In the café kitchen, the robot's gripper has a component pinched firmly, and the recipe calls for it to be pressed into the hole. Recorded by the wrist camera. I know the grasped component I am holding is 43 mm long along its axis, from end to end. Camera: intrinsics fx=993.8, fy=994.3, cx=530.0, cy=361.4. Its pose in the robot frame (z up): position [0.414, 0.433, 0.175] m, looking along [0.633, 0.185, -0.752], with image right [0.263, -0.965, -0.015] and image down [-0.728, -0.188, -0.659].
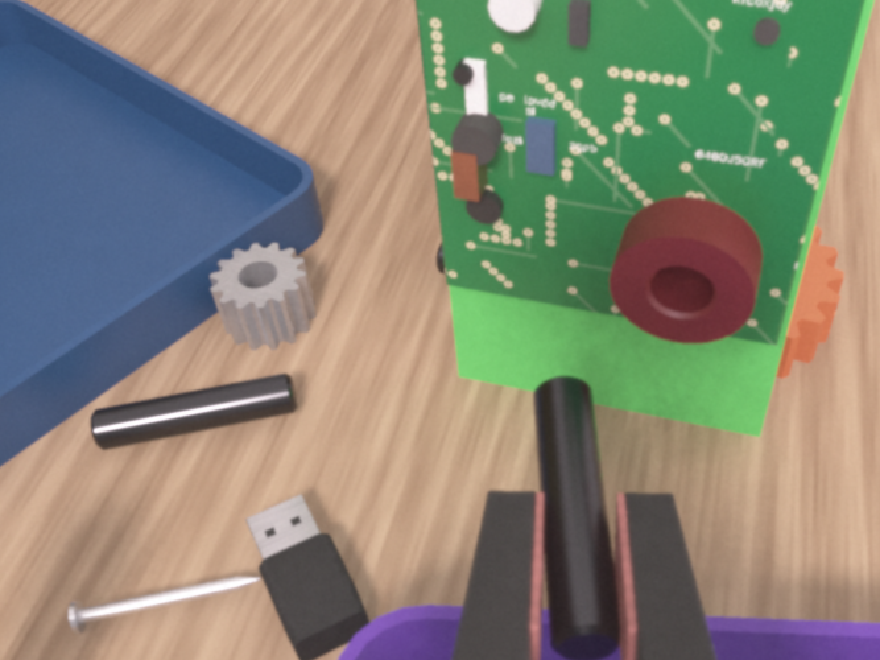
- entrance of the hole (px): (680, 293)
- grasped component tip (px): (562, 391)
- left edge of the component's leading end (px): (538, 390)
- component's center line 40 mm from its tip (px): (585, 628)
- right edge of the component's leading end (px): (586, 392)
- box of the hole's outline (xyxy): [649, 269, 712, 315]
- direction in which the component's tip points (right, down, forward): [-0.05, -0.73, 0.68]
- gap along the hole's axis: 28 mm
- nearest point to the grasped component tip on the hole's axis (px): (650, 417)
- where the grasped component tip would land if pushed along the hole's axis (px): (601, 271)
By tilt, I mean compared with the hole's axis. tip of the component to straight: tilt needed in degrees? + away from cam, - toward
-4°
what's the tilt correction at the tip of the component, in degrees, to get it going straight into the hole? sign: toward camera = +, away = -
+4°
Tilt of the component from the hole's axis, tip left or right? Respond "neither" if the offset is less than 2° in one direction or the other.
left
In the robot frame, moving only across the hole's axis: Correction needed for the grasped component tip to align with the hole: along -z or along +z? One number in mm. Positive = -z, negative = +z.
2
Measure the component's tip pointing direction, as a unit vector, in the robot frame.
[0.95, 0.31, -0.03]
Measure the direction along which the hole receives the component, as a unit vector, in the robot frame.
[1.00, 0.00, 0.00]
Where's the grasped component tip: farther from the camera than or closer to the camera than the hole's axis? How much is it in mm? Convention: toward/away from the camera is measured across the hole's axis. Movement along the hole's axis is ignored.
0 mm
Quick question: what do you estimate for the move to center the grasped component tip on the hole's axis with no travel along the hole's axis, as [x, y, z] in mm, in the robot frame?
[0.0, -14.0, -1.9]
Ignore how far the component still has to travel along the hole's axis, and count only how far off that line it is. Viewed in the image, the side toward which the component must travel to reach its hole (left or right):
Right
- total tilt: 18°
